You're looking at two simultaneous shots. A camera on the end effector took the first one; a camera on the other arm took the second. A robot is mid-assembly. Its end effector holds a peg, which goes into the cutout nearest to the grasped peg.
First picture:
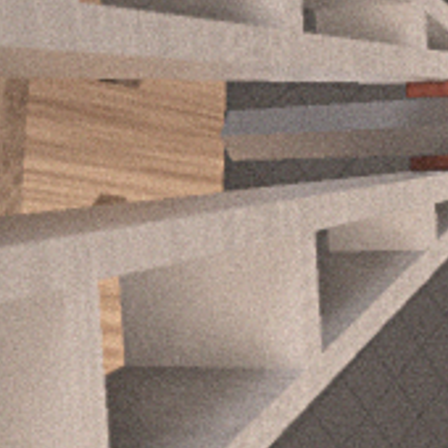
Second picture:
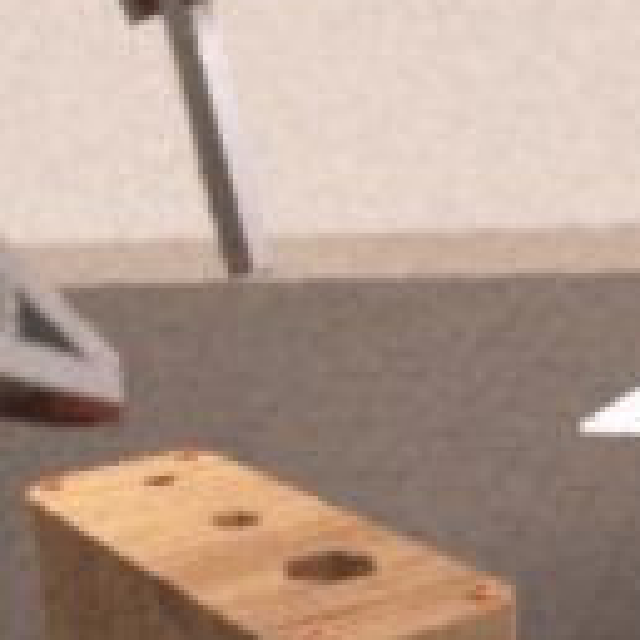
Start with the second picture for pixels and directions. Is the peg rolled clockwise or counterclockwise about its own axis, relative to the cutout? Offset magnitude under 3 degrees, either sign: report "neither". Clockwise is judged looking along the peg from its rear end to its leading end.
counterclockwise
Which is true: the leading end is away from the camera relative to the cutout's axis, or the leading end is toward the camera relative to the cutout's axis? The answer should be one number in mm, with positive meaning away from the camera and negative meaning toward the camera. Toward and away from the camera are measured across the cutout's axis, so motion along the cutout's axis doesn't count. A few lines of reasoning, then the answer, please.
The second picture: leading end at [250, 274], cutout at [236, 520]
The first picture: leading end at [239, 135], cutout at [111, 217]
Let g be the gap along the axis, d the offset away from the second picture's camera, and s the offset to the right in the second picture
s ≈ 5.5 mm
In the second picture it looks 36.3 mm out along the axis: 0.96 g + 0.3 d = 36.3
In the first picture it looks 20.0 mm out along the axis: 0.53 g - 0.62 d - 0.58 s = 20.0
Solving: g = 39.1 mm, d = -4.0 mm
Final answer: -4.0
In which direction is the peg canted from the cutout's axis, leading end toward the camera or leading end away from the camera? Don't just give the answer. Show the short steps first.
If it were straight, the peg would be seen about 81° from end-on
It's seen about 85° from end-on
Its rear end leans 85 - 81 = 4° away from the camera, so its leading end points toward the camera
Final answer: toward
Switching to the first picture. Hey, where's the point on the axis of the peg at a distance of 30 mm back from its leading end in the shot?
[393, 128]
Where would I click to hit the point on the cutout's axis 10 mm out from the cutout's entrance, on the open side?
[145, 208]
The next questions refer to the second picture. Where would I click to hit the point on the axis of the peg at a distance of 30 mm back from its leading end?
[201, 70]
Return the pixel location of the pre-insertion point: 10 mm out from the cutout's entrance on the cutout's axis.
[231, 459]
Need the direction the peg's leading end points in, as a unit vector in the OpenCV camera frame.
[0.24, 0.93, 0.27]
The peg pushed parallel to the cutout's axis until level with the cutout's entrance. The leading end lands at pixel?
[271, 524]
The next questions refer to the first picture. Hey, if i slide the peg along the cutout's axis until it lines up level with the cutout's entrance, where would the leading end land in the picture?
[95, 180]
